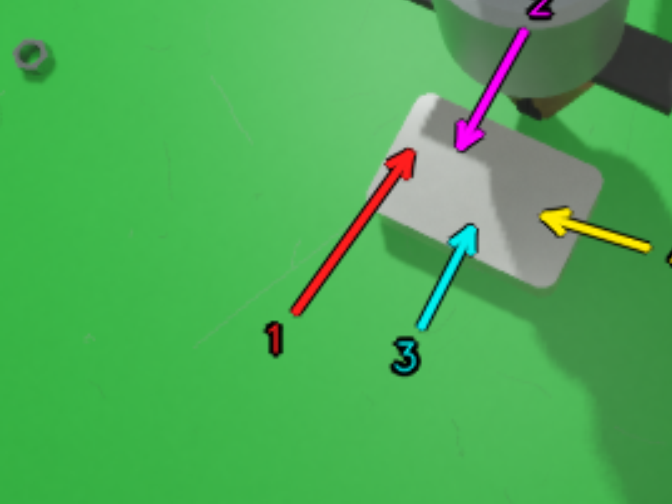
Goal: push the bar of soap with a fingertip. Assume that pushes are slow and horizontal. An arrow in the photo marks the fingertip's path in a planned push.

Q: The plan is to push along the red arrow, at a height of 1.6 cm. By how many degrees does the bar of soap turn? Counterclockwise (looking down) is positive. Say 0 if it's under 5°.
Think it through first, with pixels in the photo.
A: The push goes from (296, 311) to (409, 153).
In the photo, it goes mostly up.
The center of mass is at (486, 196).
The push's line passes left of the center of mass.
Pushing up, left of the center of mass, turns it clockwise.
Answer: -30
